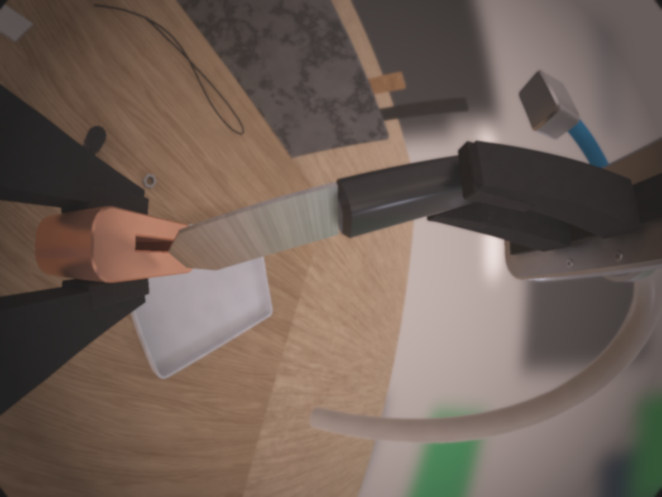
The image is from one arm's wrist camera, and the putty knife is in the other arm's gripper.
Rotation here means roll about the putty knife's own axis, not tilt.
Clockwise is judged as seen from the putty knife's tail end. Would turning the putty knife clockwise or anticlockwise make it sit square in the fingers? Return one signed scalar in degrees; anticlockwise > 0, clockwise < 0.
19.8
